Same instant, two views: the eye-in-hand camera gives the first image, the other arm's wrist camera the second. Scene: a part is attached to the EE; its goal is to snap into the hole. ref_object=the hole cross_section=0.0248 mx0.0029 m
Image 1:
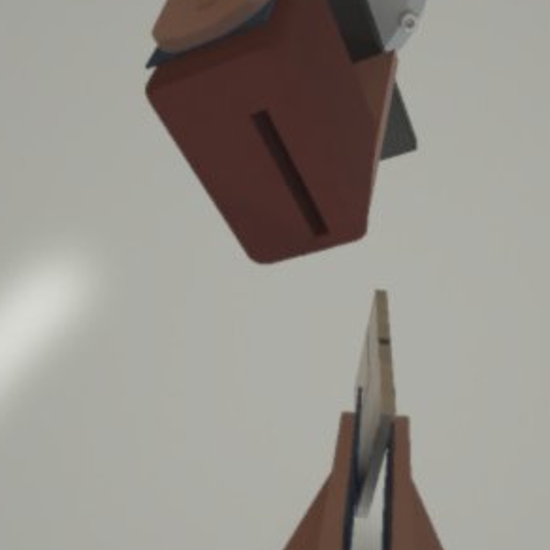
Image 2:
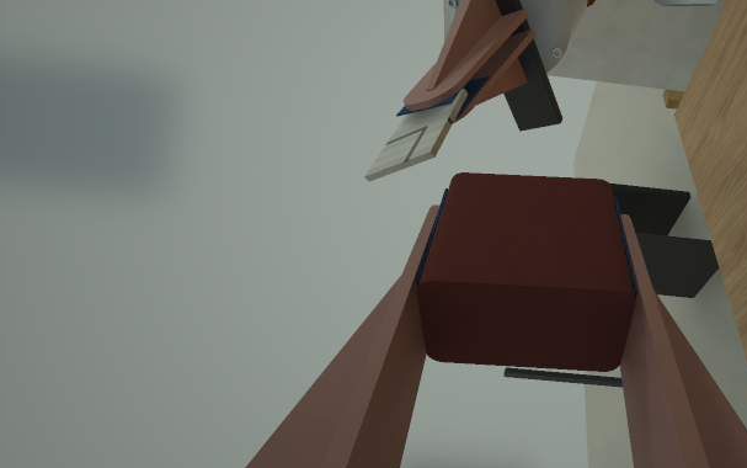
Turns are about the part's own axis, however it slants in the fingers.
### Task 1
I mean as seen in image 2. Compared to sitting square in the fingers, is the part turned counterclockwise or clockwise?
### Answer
Counterclockwise
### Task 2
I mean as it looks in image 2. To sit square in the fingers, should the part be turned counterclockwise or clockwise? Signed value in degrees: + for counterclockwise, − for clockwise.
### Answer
-7
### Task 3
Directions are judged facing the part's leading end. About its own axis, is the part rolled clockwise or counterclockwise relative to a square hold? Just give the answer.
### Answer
Counterclockwise
